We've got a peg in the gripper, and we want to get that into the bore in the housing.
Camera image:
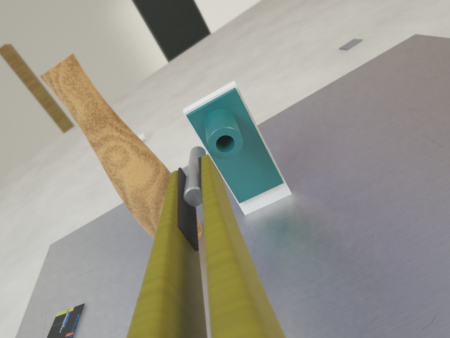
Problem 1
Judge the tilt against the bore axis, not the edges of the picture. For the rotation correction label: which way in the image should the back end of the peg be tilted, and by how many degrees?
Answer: Right, 2°

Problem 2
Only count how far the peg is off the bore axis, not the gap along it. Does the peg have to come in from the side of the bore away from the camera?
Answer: Yes

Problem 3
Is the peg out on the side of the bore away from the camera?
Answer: Yes

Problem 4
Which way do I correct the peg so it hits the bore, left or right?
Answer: right

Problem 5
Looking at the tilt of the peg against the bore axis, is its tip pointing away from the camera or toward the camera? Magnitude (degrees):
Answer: Away, 9 degrees

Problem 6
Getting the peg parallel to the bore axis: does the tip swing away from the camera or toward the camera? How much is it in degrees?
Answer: Toward, 9 degrees
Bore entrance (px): (225, 143)
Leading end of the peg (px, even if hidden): (198, 153)
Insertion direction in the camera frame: [0.00, -0.49, 0.87]
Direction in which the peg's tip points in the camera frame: [0.07, -0.35, 0.93]
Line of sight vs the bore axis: 25 degrees
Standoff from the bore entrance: 0.8 mm
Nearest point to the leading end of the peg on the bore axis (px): (225, 144)
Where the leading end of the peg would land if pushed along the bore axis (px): (197, 153)
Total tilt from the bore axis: 10 degrees
